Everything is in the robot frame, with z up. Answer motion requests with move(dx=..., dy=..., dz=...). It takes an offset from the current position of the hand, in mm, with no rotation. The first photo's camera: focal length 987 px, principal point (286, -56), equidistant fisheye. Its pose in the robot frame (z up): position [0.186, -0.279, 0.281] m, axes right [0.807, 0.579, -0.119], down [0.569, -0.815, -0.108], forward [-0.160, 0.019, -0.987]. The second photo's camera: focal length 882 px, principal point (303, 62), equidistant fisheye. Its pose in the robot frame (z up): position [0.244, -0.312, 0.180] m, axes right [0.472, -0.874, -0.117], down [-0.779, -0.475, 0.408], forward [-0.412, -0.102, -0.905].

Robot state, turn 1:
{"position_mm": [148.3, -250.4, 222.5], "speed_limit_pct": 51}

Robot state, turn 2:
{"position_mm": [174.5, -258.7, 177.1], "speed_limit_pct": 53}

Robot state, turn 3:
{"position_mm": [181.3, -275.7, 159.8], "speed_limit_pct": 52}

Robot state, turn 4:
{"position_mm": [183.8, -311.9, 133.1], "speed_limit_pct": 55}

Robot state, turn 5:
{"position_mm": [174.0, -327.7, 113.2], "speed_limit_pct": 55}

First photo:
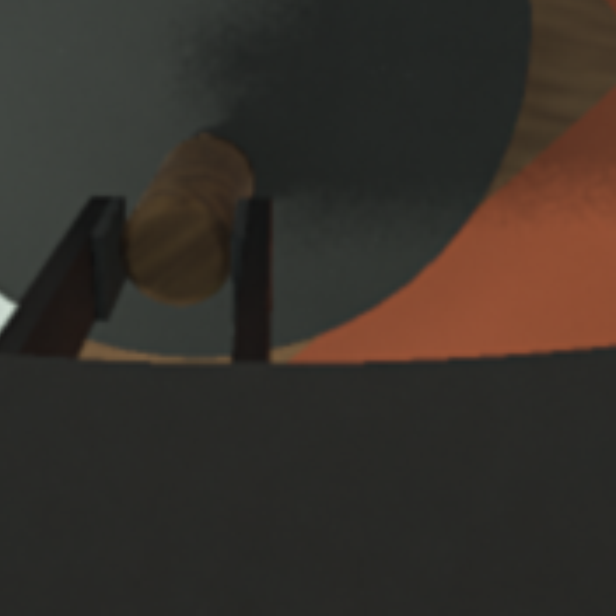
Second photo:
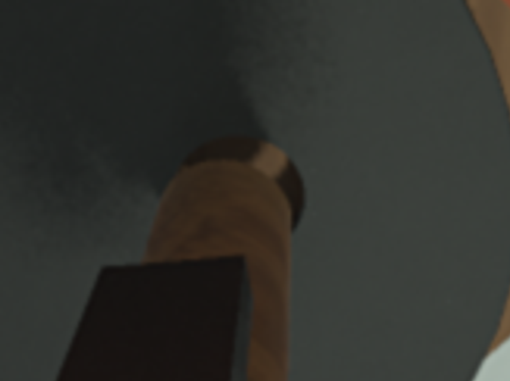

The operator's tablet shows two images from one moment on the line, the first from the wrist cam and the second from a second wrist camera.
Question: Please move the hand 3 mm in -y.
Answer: move(dx=0.0, dy=-3.0, dz=0.0)
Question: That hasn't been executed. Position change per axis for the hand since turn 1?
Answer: [25.7, -77.3, -109.3]
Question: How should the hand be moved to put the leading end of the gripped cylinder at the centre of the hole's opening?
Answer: move(dx=0.0, dy=-1.1, dz=-5.6)
